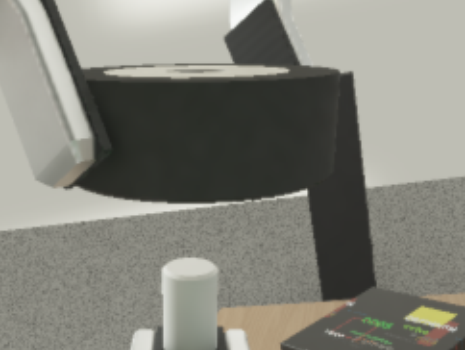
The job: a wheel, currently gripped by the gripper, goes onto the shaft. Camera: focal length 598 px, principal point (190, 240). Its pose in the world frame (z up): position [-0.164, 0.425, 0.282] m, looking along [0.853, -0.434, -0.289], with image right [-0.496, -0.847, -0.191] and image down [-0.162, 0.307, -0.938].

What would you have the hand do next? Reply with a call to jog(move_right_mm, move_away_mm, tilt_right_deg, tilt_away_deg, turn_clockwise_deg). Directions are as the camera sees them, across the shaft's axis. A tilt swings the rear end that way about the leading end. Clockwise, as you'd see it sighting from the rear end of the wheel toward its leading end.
jog(-1.0, -5.0, 1, 0, 0)
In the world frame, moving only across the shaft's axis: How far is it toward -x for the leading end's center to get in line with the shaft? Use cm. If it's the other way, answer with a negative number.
0.38
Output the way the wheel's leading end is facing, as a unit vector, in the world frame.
[0.12, 0.14, -0.98]
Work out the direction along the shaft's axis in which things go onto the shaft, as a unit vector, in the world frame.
[0.13, 0.14, -0.98]
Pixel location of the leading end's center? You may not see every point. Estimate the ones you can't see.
(197, 169)
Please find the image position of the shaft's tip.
(190, 266)
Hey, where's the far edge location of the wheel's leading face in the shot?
(196, 145)
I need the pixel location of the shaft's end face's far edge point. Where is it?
(190, 257)
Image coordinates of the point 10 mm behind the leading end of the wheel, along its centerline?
(196, 100)
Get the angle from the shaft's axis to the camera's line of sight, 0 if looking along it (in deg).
68°
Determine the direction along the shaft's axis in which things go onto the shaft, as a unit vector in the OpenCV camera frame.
[0.00, 0.94, 0.33]
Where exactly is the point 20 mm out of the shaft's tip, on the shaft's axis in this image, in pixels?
(190, 129)
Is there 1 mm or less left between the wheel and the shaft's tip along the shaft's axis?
no
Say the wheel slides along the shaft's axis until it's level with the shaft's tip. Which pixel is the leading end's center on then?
(196, 254)
